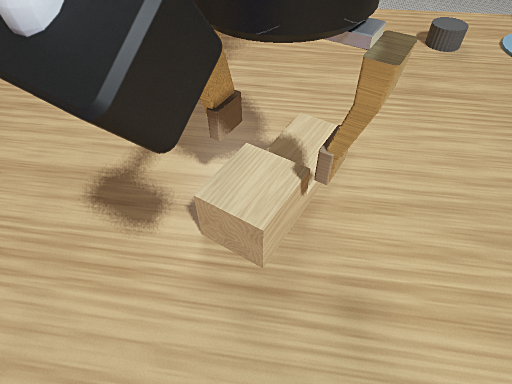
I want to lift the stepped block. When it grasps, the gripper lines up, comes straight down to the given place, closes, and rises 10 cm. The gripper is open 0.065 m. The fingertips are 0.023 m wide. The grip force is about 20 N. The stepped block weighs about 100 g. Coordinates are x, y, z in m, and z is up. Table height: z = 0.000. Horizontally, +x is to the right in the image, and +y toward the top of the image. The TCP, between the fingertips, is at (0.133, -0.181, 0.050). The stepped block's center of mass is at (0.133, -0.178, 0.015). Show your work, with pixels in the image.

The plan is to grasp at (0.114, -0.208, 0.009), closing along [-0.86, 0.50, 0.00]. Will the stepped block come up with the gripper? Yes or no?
Open fingertips: (205, 204) and (290, 243)
Their height above the table: 0.009 m
Way in: clear.
The fingers overlap it by 0.030 m from their tips.
Width at the pads: 0.049 m
Once gripped, the pads press on it head-on.
Weight: about 100 g
Center of mass: (273, 183), 0.035 m horizontally from the middle of where it's gripped
The pads can hold that.
Answer: Yes
